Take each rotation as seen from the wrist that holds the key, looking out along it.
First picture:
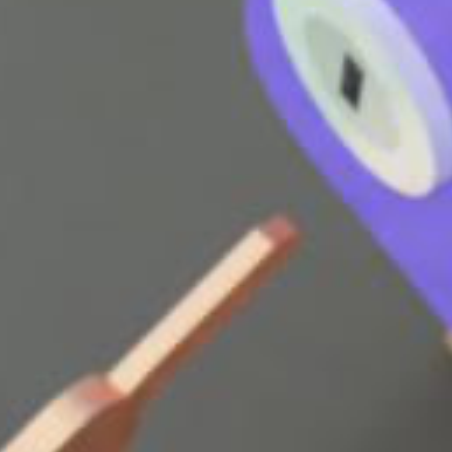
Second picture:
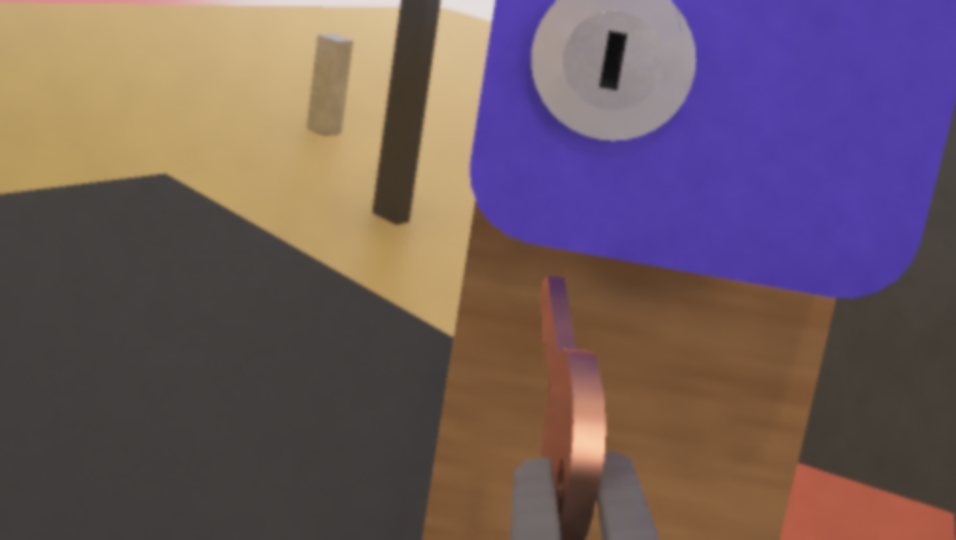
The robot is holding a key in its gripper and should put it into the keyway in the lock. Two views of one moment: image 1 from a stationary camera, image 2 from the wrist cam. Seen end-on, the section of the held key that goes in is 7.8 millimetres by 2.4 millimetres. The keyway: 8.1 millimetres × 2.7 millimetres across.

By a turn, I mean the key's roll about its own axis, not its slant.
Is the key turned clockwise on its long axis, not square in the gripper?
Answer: Yes

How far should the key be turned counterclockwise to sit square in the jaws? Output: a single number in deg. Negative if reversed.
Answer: 13
